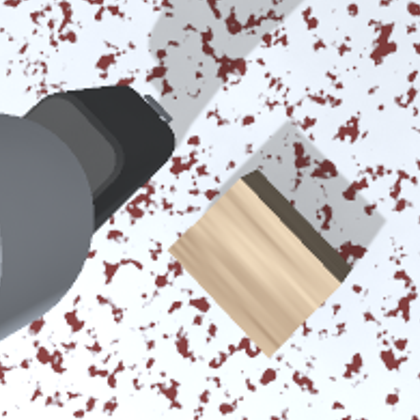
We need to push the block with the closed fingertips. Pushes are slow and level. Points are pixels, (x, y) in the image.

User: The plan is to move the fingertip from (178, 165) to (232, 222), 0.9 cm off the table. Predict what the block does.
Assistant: It slides along with almost no turn.
